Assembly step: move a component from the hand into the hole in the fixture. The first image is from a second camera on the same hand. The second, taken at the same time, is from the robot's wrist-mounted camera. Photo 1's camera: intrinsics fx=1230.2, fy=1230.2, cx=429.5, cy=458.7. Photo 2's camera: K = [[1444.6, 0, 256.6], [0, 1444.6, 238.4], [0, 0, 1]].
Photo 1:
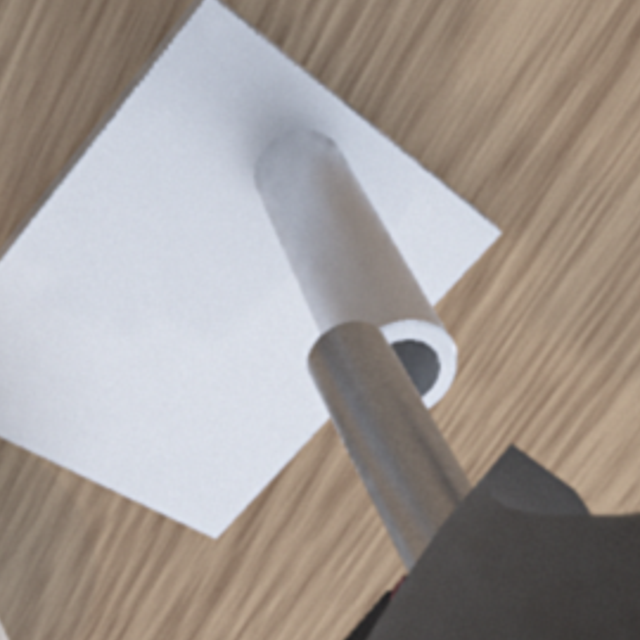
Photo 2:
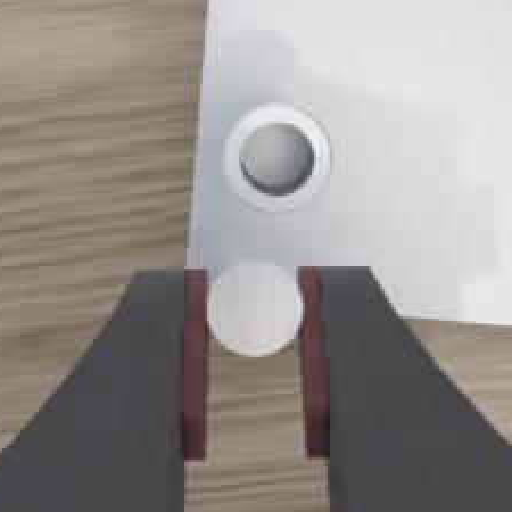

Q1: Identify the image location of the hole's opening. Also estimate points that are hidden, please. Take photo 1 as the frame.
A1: (402, 373)
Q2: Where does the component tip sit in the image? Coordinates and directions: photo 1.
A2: (347, 356)
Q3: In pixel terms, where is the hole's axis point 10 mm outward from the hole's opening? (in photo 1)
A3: (427, 423)
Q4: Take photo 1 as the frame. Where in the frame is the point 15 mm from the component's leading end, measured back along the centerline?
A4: (398, 450)
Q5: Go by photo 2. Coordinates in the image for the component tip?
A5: (249, 289)
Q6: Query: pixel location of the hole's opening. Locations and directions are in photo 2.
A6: (277, 159)
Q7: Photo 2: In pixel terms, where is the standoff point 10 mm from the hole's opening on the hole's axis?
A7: (278, 163)
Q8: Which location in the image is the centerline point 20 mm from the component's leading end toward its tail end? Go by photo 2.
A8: (251, 297)
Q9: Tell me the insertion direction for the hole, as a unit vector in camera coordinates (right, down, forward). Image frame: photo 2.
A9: [-0.01, -0.11, 0.99]
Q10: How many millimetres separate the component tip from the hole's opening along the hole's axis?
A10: 12.1 mm
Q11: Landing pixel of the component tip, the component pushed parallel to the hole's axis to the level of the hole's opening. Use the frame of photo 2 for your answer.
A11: (249, 275)
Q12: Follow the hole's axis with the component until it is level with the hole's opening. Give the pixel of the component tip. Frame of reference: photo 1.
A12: (320, 296)
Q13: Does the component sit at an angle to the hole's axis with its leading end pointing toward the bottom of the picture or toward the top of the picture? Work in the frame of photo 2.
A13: Down
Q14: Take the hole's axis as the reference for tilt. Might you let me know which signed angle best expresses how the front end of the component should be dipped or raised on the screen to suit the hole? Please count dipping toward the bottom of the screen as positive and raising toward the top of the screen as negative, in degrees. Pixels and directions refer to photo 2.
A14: -6°
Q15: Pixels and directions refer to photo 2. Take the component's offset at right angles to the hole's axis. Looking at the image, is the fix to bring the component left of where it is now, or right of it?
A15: The fix is to bring it right.
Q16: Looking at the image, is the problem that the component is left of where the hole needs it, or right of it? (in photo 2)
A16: It's left of it.
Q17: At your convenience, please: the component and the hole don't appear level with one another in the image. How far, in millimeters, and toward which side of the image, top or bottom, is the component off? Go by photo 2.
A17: Toward the bottom, 14.8 mm
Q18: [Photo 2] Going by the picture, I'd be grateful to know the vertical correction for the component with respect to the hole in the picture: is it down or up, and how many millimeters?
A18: Up, 14.8 mm
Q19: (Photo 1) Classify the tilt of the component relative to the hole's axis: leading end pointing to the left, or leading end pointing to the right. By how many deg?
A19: Left, 2 deg
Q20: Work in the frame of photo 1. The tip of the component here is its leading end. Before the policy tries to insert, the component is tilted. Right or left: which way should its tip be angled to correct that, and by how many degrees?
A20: Right, 2 degrees
